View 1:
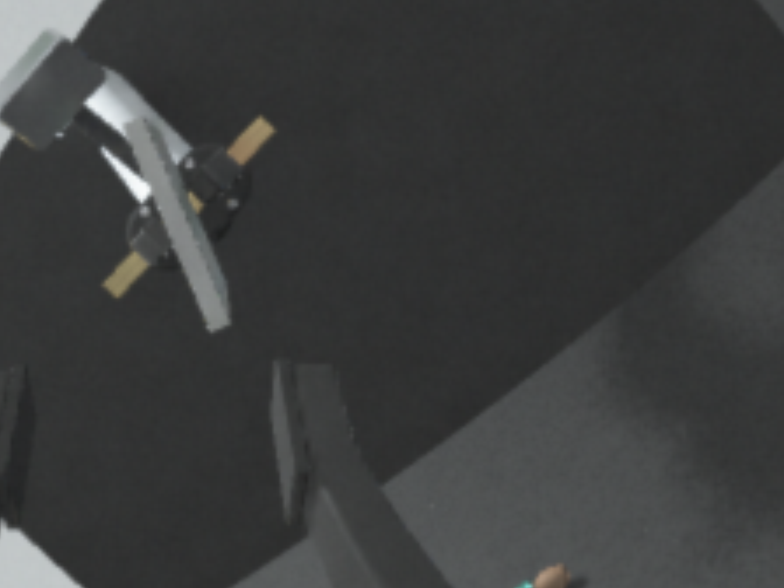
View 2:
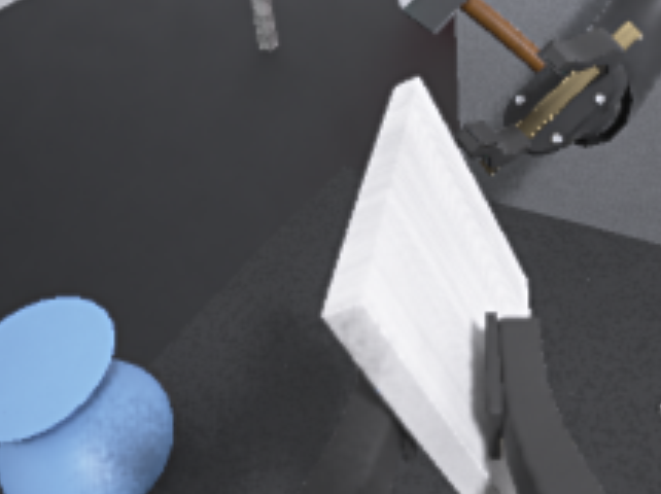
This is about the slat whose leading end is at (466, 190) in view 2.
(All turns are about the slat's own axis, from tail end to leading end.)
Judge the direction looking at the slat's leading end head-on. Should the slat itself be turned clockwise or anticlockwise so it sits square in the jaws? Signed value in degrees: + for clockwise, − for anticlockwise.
-24.0
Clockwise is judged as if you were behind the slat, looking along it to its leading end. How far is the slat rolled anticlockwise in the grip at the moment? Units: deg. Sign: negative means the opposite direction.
24.0
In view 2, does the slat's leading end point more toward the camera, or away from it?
Away
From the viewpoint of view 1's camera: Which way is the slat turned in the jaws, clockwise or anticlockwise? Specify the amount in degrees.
Clockwise, 24.0°
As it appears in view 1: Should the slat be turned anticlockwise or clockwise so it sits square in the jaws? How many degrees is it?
Anticlockwise, 24.0°
